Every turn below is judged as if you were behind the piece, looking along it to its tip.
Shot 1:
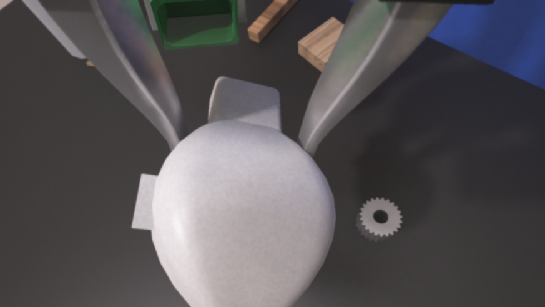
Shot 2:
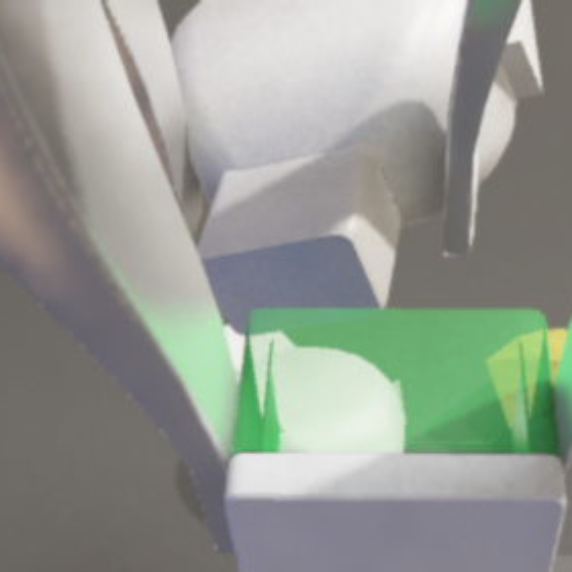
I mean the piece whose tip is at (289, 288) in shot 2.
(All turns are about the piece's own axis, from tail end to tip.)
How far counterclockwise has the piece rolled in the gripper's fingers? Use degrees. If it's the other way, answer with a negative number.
-17
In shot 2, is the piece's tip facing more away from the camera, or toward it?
toward
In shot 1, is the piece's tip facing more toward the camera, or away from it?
away
